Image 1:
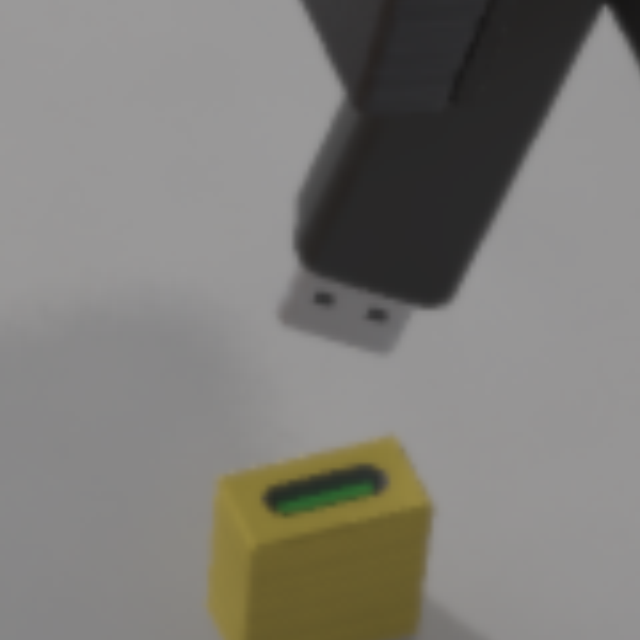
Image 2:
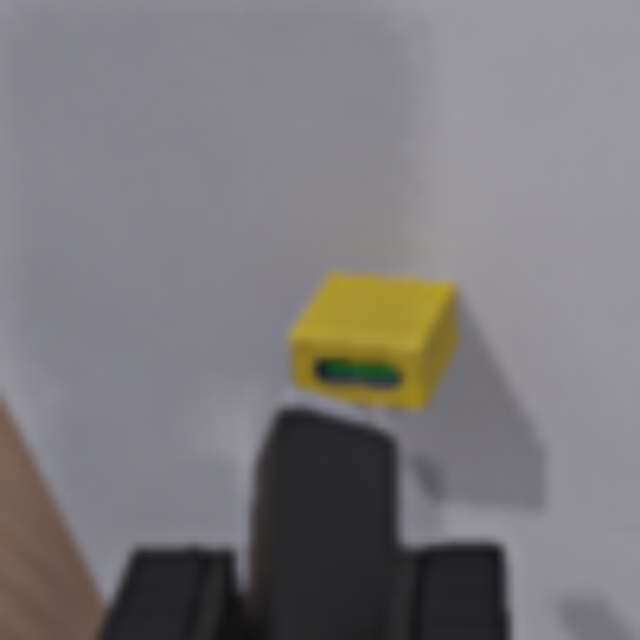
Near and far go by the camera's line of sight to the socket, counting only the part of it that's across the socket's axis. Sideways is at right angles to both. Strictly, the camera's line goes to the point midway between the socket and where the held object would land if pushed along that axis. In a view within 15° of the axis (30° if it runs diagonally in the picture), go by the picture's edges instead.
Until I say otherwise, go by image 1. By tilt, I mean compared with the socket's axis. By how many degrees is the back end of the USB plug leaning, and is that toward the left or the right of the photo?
16°, toward the right.
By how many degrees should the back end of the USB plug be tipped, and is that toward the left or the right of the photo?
16°, toward the left.
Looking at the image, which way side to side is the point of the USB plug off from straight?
Left
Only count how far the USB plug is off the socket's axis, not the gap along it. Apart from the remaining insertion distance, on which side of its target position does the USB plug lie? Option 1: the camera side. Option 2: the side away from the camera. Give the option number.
2
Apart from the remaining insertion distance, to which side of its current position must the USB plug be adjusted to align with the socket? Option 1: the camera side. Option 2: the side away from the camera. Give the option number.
1
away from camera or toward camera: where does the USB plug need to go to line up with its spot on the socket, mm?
toward camera, 3.4 mm
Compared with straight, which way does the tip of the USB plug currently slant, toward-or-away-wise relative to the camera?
Toward the camera
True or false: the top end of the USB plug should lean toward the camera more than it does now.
True
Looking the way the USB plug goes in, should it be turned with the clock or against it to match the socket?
Against it
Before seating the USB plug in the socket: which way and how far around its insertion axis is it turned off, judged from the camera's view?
clockwise 24°
